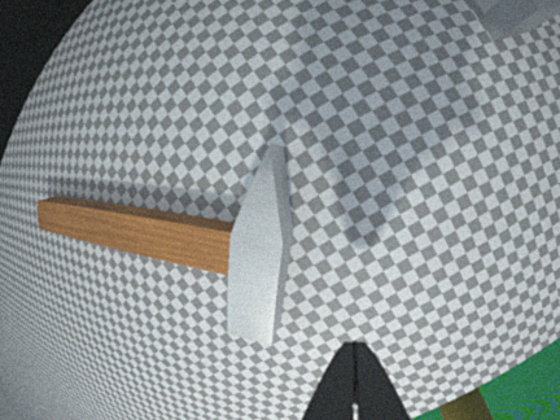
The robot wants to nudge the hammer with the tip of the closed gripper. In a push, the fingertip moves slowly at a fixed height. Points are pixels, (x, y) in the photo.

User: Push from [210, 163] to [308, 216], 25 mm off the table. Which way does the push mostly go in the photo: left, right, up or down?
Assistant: right

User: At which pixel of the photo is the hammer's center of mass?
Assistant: [240, 257]

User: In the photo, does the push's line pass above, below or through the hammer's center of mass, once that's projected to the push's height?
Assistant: Above it

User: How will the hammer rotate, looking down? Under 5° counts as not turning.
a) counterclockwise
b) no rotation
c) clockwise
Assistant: c
